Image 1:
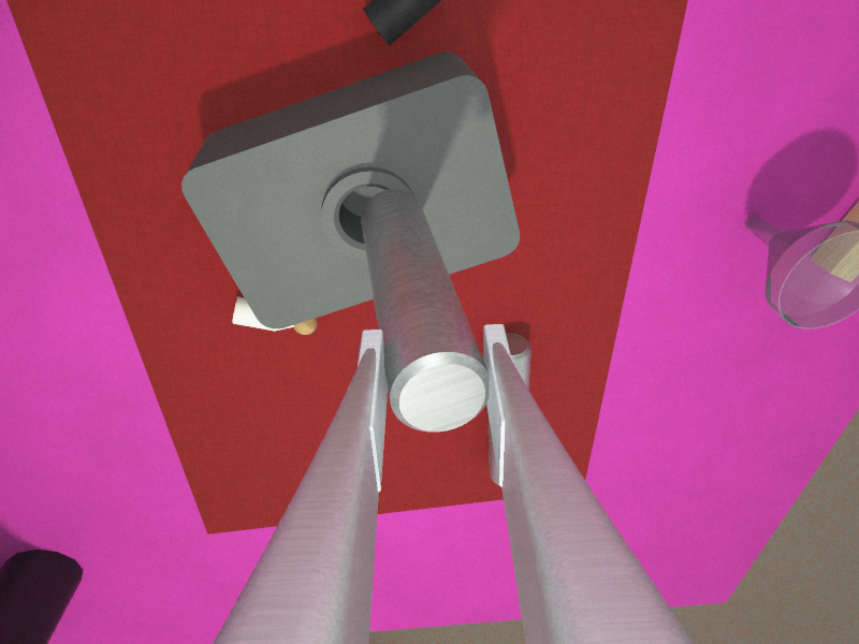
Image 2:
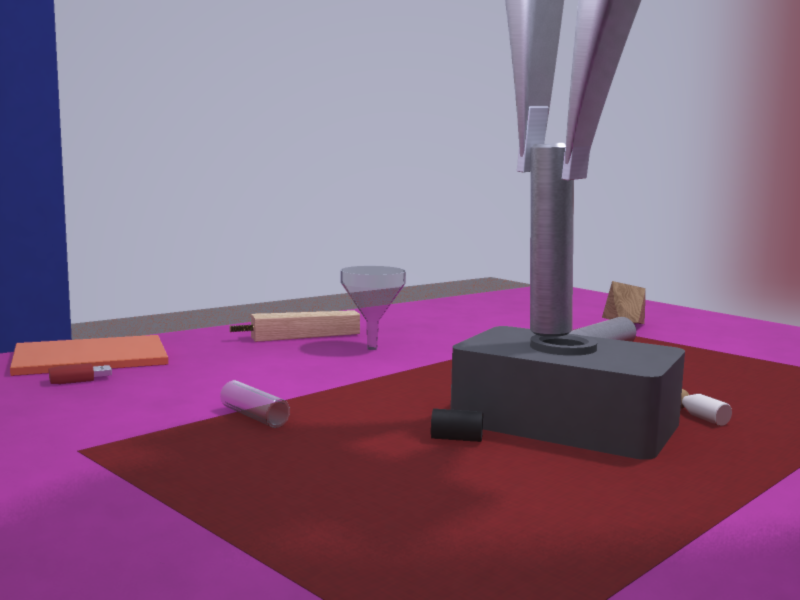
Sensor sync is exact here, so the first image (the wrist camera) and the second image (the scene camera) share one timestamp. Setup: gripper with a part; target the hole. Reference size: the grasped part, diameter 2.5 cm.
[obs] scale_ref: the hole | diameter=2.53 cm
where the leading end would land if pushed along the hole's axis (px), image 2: (550, 337)
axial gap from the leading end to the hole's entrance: 3.1 mm
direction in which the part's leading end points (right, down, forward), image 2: [0.03, 0.98, 0.18]
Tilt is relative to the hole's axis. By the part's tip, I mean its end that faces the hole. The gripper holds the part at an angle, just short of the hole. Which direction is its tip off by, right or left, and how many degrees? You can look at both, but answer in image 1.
Left, 2 degrees
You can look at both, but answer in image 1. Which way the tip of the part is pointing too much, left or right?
It points too much to the left.
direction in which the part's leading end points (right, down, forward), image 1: [-0.16, -0.54, 0.83]
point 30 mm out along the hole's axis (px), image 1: (374, 253)
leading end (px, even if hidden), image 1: (392, 217)
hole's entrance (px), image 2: (563, 340)
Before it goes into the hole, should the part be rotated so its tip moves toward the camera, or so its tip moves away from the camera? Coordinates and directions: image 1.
It should be rotated so its tip moves toward the camera.
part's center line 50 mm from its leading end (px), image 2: (551, 250)
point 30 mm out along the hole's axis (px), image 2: (566, 290)
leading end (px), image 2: (551, 332)
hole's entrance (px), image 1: (370, 218)
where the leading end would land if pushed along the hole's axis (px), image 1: (391, 214)
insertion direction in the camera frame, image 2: [-0.02, 0.98, 0.18]
